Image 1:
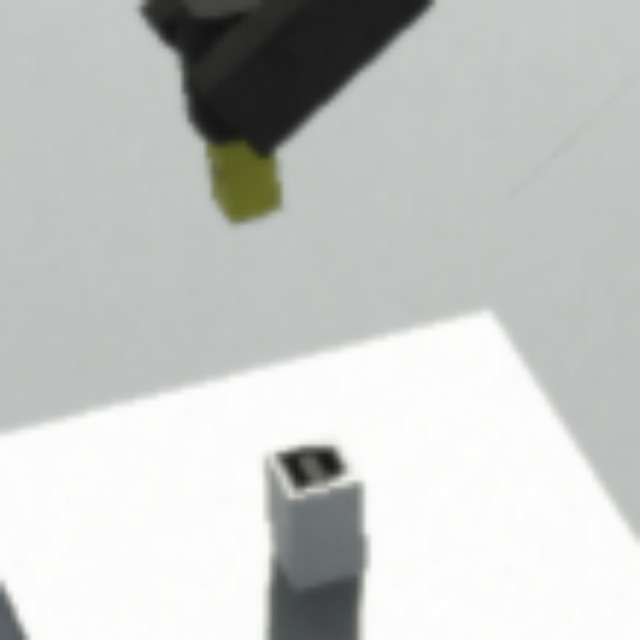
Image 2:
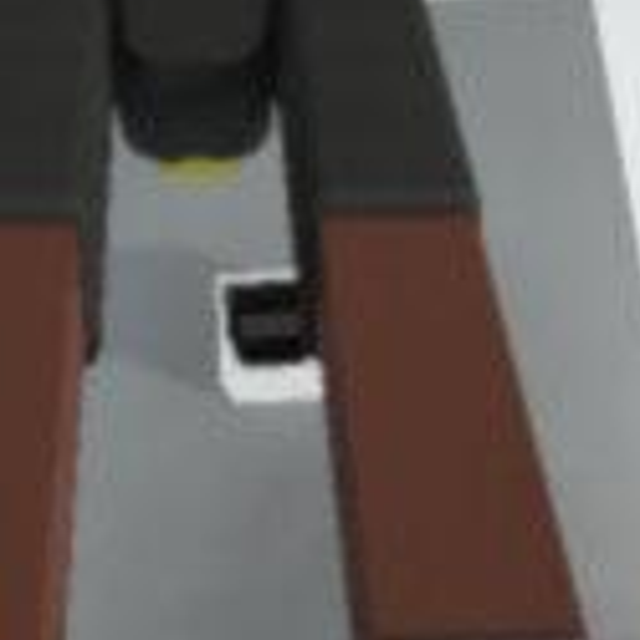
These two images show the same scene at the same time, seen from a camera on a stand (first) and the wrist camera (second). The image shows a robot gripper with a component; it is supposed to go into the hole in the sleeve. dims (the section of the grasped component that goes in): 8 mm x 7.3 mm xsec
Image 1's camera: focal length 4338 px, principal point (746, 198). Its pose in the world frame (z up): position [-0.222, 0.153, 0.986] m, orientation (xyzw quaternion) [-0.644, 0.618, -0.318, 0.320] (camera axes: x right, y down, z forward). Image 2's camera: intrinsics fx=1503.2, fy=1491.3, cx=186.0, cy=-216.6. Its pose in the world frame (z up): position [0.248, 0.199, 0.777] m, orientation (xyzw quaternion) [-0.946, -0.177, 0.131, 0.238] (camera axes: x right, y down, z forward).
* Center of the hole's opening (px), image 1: (313, 465)
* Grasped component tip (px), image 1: (249, 206)
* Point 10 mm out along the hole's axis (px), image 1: (309, 406)
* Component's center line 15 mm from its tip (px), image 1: (235, 101)
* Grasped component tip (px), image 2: (196, 137)
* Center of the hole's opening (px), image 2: (269, 323)
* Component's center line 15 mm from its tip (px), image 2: (194, 72)
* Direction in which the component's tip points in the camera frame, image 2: [0.01, 0.52, 0.85]
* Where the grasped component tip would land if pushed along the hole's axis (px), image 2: (263, 260)
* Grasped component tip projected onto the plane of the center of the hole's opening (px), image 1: (267, 478)
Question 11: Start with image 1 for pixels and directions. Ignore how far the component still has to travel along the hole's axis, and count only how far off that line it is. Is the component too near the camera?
Yes
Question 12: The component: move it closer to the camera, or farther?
Farther
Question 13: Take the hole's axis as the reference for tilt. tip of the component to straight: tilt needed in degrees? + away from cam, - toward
+8°
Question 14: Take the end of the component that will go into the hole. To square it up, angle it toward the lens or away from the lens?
Away from the lens
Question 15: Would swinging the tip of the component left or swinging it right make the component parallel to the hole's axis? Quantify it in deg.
3° left
